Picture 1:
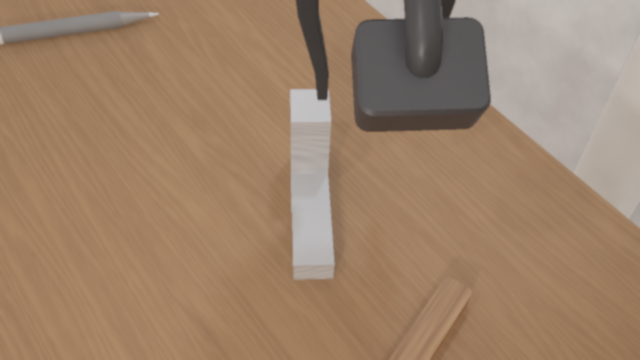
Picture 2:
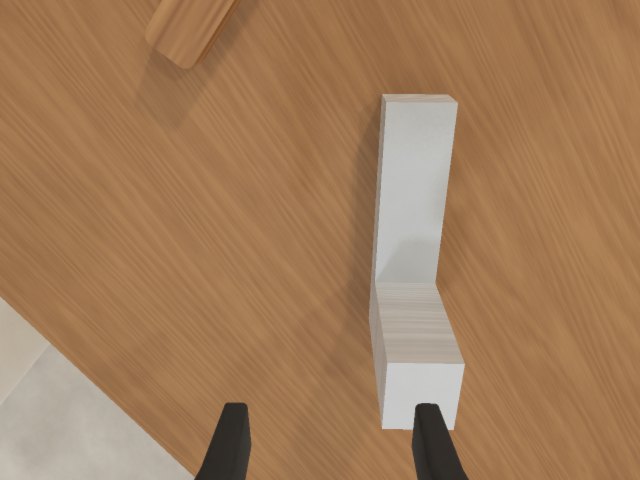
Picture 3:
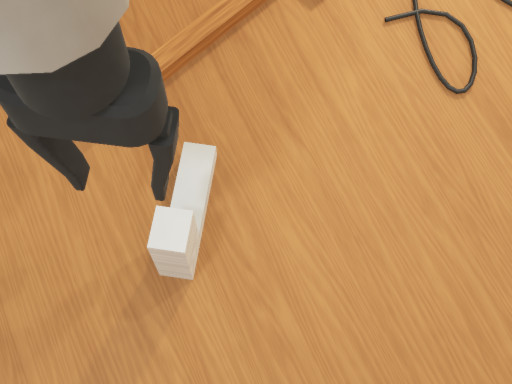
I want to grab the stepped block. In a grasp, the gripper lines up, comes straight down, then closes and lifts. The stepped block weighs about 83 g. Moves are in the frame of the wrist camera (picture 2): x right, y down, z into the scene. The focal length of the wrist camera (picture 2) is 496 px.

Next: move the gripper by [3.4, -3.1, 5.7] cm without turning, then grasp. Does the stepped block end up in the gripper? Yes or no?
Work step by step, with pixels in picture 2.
Open fingertips: [353, 296] and [471, 296]
Their height above the table: 3.5 cm
Way in: clear.
The fingers overlap it by 3.5 cm from their tips.
Width at the pads: 2.5 cm
Once gripped, the pads press on it head-on.
Weight: about 83 g
Center of mass: [408, 282], 0.6 cm horizontally from the middle of where it's gripped
The pads can hold that.
Answer: Yes

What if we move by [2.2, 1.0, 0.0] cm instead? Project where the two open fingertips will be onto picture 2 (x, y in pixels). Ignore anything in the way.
[327, 460] and [491, 462]

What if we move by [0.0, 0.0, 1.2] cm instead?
[254, 412] and [406, 413]
